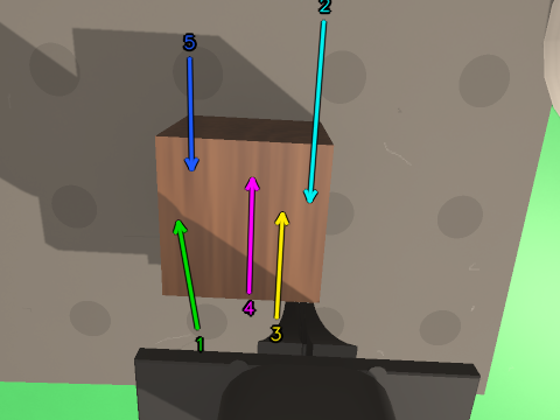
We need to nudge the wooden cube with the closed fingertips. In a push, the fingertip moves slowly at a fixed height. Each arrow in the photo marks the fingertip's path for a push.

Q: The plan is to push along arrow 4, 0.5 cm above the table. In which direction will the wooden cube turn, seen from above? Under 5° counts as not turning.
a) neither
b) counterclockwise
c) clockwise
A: a

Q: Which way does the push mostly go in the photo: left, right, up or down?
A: up

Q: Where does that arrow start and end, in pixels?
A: From [249, 292] to [252, 179]
